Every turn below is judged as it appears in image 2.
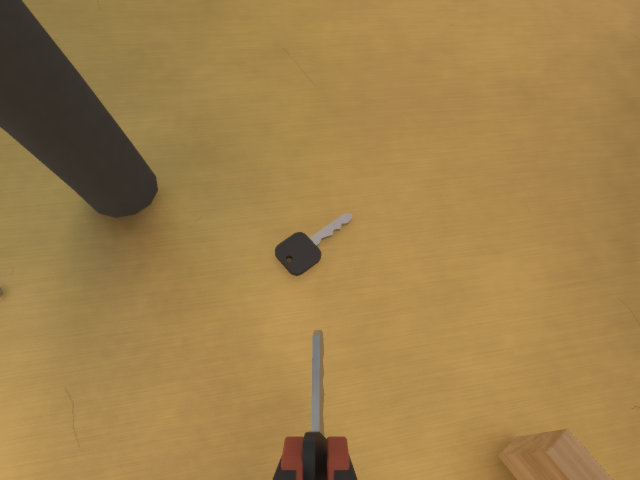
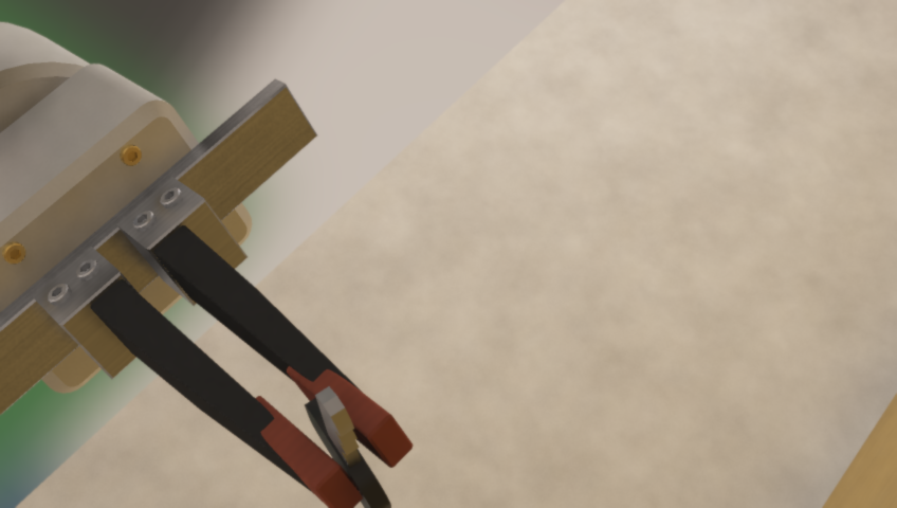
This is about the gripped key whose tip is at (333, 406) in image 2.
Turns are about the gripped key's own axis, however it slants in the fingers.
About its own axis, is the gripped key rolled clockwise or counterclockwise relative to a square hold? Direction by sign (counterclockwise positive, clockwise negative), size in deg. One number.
-12
